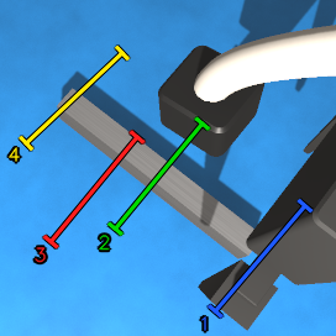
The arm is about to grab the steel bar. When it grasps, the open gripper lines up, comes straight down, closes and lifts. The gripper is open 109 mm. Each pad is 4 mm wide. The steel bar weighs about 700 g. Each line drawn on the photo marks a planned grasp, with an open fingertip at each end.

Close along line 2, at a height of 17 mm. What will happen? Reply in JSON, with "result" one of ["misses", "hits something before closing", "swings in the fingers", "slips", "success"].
{"result": "success"}
